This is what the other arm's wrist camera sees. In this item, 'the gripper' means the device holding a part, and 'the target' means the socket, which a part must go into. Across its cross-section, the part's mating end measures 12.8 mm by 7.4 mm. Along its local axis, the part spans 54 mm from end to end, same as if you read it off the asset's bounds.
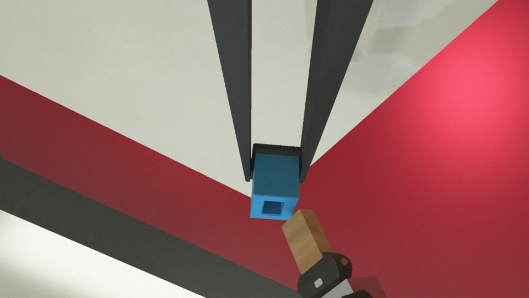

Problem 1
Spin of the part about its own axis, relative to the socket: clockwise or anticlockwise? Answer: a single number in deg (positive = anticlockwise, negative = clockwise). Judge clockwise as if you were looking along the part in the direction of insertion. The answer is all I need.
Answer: -31

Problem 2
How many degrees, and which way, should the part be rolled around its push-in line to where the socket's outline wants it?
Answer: 31° counterclockwise.

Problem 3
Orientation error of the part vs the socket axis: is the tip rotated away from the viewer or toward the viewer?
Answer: Away

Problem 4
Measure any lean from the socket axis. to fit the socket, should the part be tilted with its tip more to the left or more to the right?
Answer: right

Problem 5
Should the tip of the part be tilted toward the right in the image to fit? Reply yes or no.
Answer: yes

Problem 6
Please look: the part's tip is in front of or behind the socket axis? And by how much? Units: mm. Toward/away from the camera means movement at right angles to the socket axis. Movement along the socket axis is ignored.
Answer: 1 mm behind

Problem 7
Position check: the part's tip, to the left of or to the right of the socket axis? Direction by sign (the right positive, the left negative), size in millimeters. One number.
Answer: 10

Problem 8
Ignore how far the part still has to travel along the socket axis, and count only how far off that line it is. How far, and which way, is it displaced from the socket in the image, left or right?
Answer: 10 mm right
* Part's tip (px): (296, 218)
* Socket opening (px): (273, 208)
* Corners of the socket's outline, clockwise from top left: (264, 201), (285, 202), (280, 215), (261, 214)
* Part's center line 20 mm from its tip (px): (317, 263)
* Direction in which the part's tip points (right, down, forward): [-0.33, -0.71, 0.62]
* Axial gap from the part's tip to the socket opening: 3 mm
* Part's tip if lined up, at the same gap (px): (272, 216)
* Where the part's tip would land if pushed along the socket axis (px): (296, 210)
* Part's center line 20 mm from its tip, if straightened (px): (297, 268)
